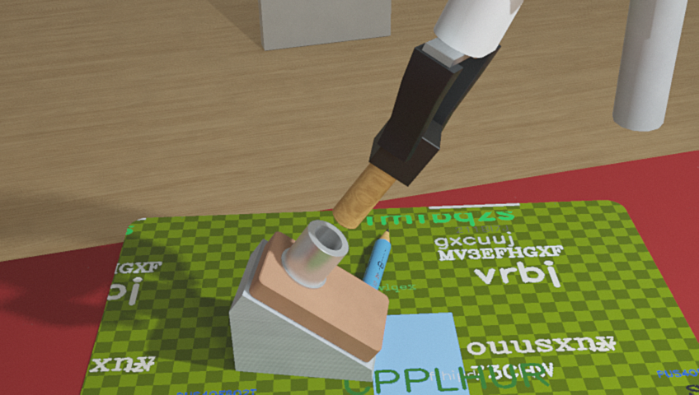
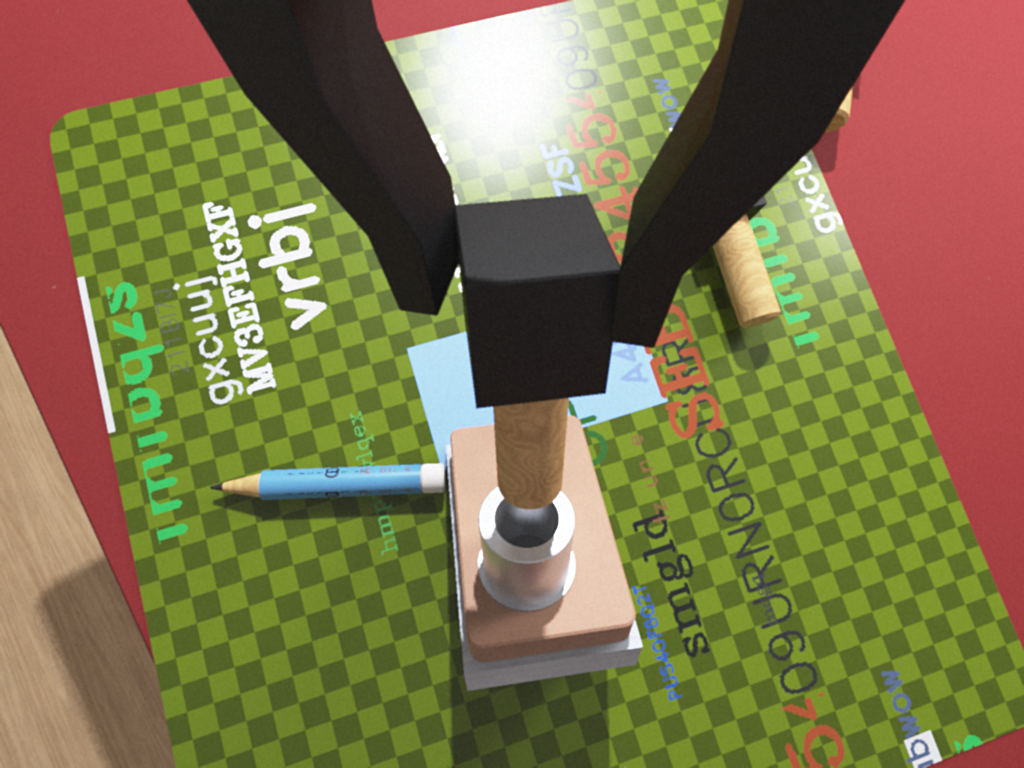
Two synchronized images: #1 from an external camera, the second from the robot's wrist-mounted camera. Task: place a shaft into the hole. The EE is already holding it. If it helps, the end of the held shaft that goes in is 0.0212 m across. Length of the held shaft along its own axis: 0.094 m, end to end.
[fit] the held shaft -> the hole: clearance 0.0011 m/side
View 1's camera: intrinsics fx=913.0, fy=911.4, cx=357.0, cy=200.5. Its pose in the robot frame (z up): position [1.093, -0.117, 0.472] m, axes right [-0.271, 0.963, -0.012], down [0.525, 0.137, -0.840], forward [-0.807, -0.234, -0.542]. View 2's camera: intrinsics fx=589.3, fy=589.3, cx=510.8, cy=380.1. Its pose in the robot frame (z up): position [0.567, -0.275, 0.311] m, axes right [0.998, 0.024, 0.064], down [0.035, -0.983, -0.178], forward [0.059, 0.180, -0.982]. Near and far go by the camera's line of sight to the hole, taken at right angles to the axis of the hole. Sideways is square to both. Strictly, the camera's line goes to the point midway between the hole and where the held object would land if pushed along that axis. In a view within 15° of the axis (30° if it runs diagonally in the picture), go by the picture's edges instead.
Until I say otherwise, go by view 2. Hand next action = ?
Shift the shaft 0.09 cm left. Then push it straight in.
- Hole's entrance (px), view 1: (328,237)
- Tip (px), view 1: (343,219)
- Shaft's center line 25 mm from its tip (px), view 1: (363,195)
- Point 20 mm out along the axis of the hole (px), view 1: (343,219)
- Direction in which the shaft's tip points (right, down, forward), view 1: [-0.55, 0.66, 0.51]
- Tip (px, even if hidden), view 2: (529,484)
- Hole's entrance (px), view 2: (526,517)
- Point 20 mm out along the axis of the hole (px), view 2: (526,485)
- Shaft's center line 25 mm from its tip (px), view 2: (530,437)
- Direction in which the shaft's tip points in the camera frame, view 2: [0.02, 0.69, 0.72]
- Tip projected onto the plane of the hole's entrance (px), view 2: (529,518)
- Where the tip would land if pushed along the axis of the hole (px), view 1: (328,238)
